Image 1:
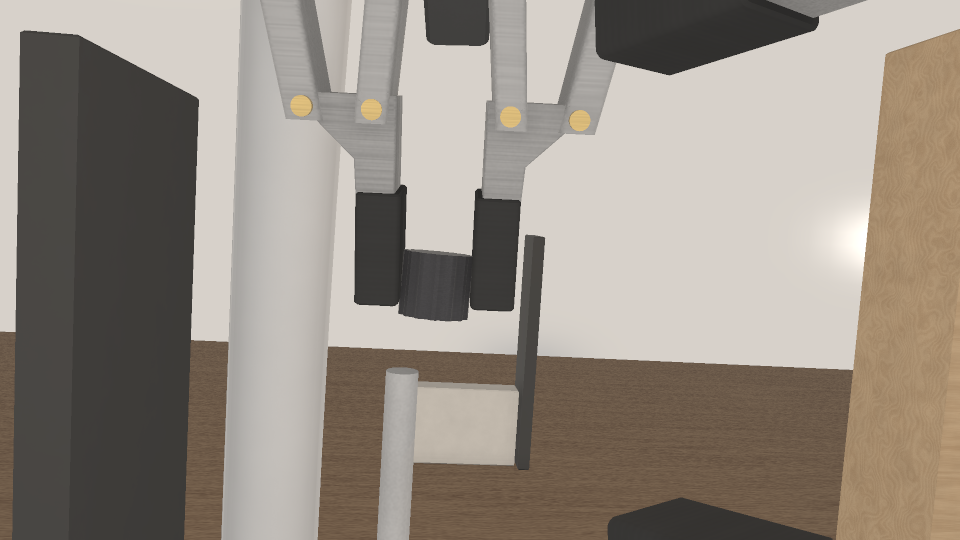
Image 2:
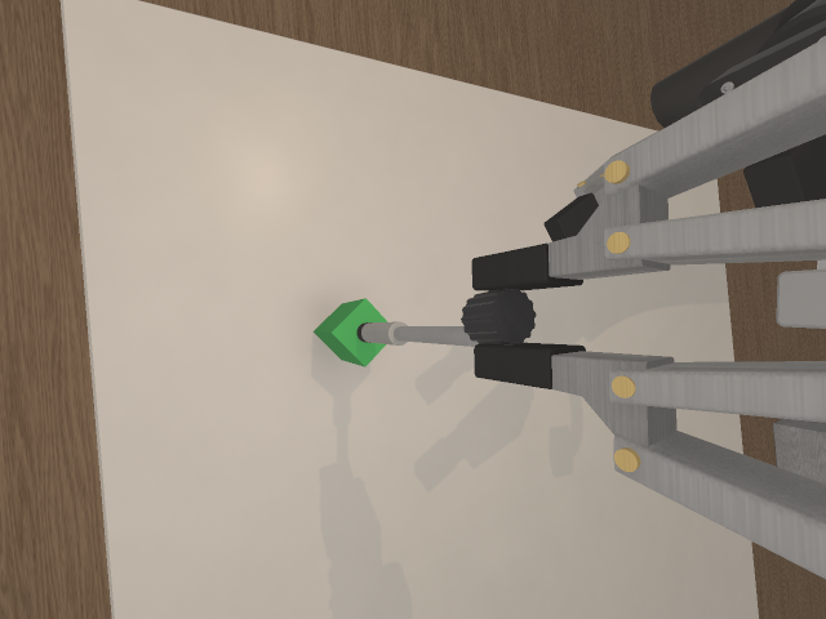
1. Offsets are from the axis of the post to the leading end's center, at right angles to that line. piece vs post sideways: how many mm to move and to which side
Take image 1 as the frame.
7 mm, left
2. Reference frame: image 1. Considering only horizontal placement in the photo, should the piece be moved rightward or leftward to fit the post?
It should be moved leftward.
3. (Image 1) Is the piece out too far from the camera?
Yes
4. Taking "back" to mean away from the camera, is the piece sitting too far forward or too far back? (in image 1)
too far back
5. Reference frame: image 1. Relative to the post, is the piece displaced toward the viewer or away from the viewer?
Away from the viewer
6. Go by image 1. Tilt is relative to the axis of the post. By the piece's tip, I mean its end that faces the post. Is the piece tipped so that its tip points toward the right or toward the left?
Its tip points toward the left.
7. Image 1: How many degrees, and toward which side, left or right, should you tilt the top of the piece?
2 degrees, left
